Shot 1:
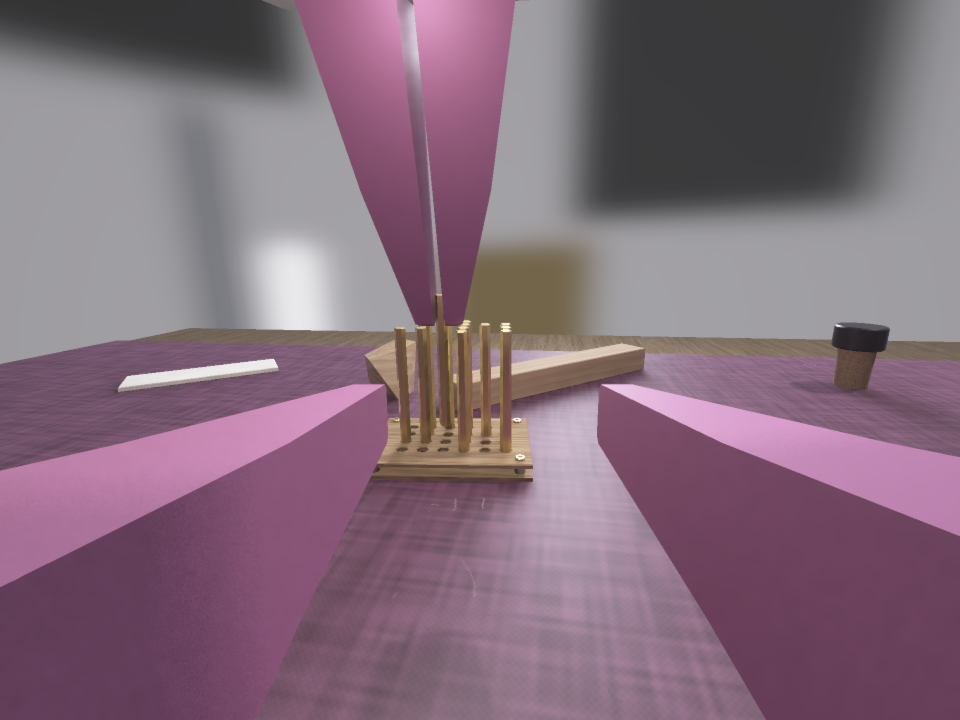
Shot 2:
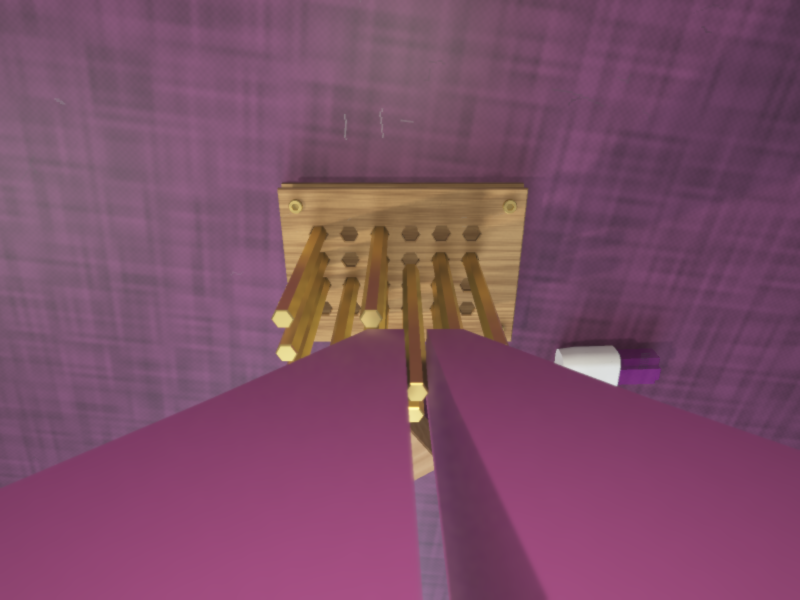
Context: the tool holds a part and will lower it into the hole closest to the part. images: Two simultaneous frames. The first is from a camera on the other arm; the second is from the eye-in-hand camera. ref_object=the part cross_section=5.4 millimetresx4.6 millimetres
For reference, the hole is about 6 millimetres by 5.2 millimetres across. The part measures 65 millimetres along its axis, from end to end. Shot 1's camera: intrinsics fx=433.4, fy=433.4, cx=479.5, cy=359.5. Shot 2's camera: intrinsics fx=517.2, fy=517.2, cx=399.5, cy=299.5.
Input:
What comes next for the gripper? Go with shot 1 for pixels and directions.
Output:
It's lined up and straight, so guide it straight in.
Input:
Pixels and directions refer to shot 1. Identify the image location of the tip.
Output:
(445, 424)
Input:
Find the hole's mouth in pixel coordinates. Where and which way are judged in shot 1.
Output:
(445, 441)
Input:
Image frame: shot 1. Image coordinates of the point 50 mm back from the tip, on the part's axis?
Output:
(441, 325)
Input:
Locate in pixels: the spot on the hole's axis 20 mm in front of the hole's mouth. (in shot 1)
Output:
(444, 404)
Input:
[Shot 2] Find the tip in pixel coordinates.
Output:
(410, 270)
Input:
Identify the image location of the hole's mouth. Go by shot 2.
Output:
(410, 260)
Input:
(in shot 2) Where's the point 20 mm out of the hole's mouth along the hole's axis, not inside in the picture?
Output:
(411, 285)
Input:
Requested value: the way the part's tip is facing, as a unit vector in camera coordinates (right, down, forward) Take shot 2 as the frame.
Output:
[0.00, -0.45, 0.89]
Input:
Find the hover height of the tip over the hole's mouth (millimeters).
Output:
9.0 mm
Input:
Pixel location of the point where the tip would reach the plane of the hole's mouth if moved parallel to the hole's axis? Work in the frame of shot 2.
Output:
(410, 259)
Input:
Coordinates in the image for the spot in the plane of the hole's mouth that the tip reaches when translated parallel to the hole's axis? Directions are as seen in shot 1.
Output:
(445, 441)
